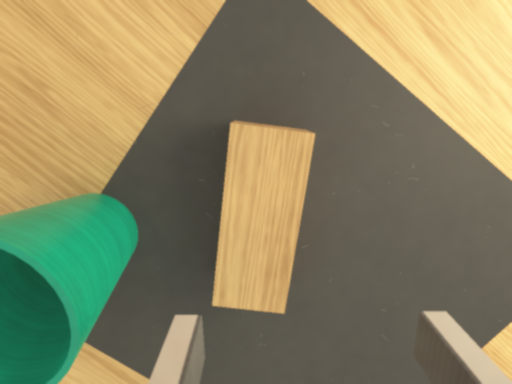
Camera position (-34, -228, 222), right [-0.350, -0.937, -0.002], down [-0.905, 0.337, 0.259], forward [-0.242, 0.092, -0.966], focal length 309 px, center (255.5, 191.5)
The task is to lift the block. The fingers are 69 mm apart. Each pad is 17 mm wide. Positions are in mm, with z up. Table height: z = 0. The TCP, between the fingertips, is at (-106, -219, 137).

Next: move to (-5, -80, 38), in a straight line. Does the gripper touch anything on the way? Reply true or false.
true
